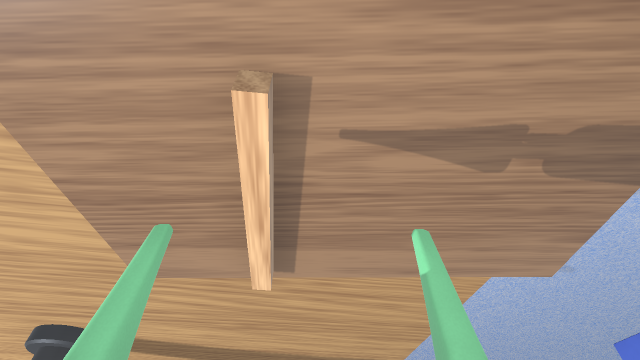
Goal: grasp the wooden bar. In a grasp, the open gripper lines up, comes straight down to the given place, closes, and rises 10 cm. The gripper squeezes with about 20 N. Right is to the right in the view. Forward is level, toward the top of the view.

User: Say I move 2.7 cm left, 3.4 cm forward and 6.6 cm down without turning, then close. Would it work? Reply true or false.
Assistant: false

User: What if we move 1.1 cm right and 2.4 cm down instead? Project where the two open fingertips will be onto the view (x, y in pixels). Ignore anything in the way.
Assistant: (213, 183) and (425, 188)

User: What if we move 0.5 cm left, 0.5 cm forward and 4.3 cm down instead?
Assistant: (189, 147) and (387, 151)
